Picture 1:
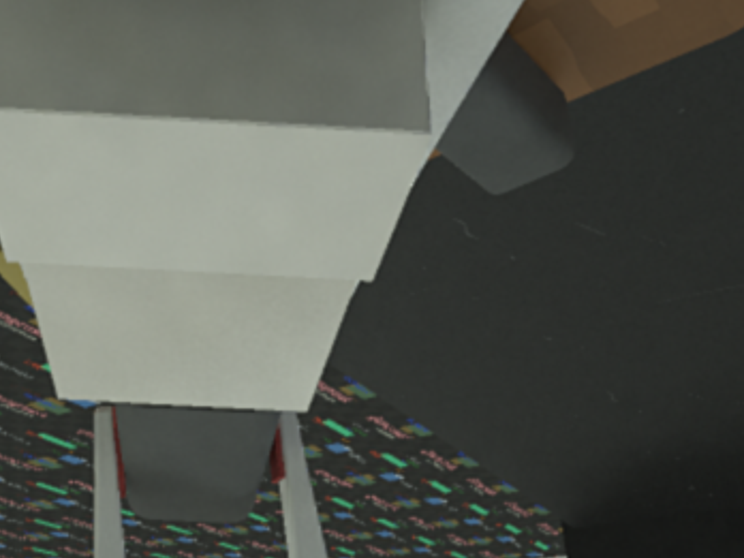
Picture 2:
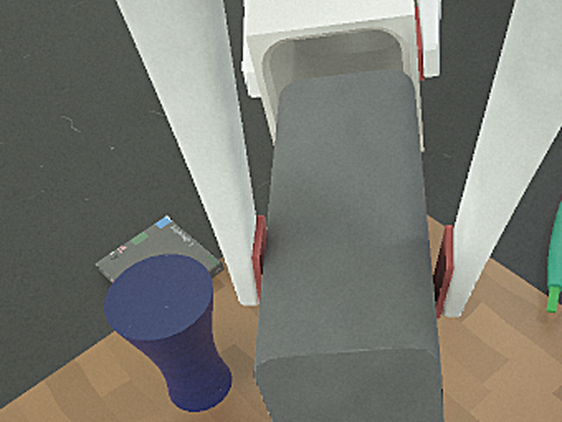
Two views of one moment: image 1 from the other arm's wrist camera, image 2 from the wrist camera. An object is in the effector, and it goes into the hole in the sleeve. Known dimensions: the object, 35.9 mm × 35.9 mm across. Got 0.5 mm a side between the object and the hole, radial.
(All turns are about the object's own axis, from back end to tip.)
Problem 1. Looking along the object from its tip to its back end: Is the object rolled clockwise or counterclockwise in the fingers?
clockwise

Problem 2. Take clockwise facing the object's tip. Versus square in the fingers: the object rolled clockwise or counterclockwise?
clockwise

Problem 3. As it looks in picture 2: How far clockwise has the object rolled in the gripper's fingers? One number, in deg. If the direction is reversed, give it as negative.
-9.4
